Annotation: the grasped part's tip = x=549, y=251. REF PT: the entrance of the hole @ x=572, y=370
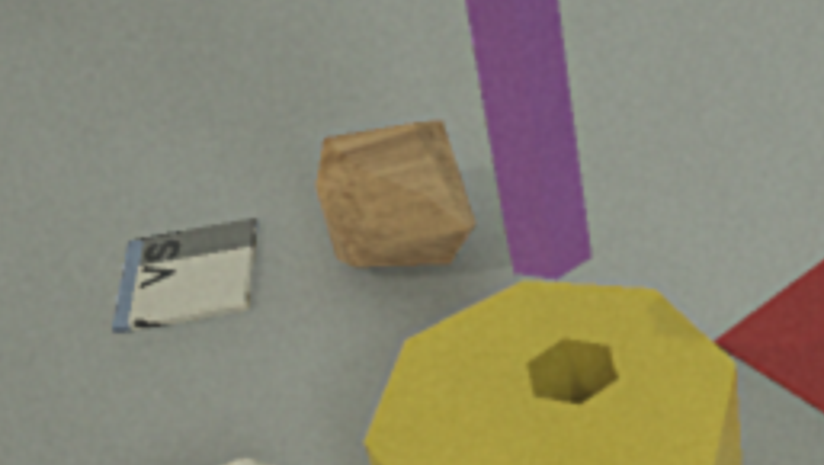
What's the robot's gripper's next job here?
It's lined up and straight, so push it straight in.
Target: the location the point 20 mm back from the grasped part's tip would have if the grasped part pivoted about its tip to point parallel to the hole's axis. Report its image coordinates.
x=531, y=132
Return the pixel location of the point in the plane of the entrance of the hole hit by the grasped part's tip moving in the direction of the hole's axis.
x=569, y=370
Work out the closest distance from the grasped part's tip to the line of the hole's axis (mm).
0
